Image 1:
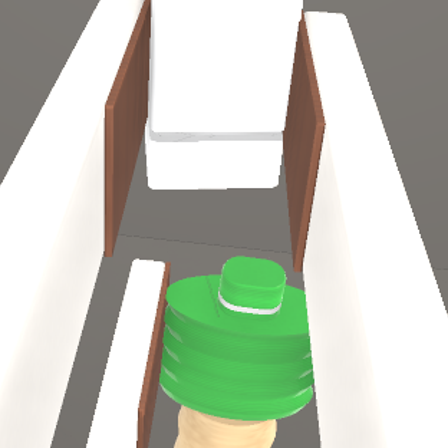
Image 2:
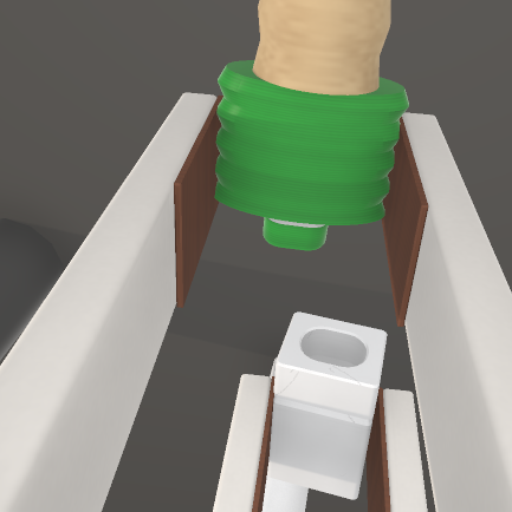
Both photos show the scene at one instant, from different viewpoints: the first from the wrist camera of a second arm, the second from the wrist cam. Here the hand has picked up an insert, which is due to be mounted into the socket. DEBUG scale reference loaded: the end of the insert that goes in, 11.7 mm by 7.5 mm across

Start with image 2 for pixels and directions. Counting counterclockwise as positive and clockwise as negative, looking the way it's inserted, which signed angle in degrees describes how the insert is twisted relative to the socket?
11°
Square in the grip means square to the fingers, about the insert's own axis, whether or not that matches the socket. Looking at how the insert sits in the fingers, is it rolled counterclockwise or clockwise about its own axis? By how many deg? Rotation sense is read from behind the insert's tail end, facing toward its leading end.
0°
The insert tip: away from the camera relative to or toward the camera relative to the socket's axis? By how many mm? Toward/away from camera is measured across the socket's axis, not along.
1 mm away
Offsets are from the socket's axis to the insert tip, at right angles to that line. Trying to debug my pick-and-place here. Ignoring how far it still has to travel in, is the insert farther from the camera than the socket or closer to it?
Farther
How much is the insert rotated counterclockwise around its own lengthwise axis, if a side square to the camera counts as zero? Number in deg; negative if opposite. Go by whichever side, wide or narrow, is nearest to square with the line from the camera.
1
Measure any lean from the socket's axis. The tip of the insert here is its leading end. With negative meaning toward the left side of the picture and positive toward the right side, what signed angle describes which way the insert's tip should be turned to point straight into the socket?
+2°
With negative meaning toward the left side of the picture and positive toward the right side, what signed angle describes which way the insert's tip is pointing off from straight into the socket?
-2°
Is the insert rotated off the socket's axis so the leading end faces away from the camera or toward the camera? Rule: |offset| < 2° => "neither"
neither
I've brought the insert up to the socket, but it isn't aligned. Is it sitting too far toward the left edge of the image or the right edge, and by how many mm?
The left edge, 10 mm
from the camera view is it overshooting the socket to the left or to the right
to the left
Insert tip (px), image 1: (254, 271)
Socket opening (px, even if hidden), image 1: (208, 160)
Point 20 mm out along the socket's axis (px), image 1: (200, 254)
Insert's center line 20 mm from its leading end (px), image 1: (240, 350)
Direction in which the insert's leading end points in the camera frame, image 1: [0.12, -0.89, -0.44]
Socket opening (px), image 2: (333, 345)
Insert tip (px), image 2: (294, 237)
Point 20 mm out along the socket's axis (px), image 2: (345, 265)
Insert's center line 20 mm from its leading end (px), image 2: (307, 140)
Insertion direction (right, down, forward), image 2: [-0.09, 0.89, 0.44]
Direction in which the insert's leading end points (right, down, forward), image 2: [-0.13, 0.88, 0.45]
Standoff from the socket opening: 24 mm
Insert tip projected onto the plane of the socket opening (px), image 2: (285, 336)
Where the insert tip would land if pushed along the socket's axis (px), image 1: (268, 160)
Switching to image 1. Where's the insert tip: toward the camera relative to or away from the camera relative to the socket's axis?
Away
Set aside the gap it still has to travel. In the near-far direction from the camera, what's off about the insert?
It's too far from the camera.
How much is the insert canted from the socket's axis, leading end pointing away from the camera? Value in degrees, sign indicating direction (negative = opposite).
0
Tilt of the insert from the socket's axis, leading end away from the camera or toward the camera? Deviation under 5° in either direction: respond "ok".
ok
